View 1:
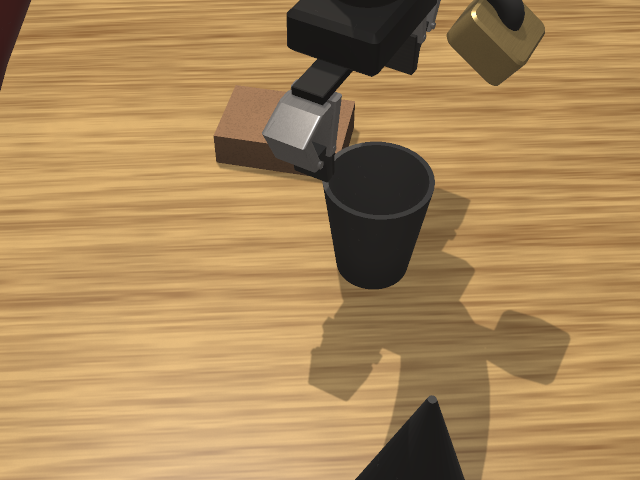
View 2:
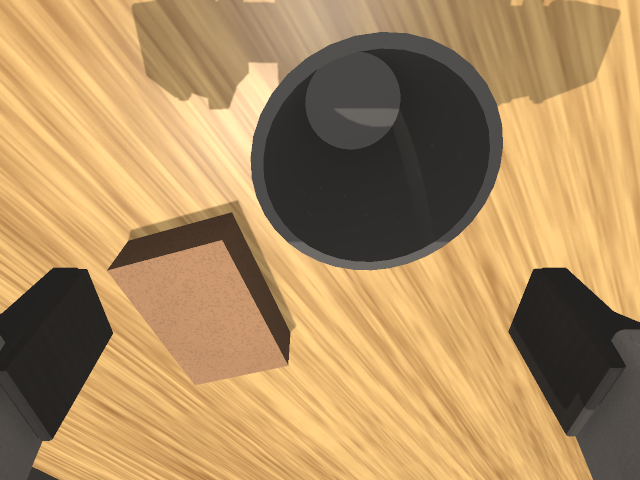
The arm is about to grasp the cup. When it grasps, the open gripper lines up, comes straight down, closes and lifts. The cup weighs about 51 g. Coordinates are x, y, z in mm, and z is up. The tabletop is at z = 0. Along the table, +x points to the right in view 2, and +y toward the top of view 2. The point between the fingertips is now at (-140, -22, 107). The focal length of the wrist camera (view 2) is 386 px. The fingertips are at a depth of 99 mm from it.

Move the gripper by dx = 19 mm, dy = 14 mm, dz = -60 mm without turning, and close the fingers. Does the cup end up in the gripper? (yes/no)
yes

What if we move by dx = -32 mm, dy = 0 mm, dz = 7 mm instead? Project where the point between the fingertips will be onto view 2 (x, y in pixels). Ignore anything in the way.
(179, 322)

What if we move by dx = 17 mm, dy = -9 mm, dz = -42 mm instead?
(360, 240)

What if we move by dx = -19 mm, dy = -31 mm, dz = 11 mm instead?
(243, 415)
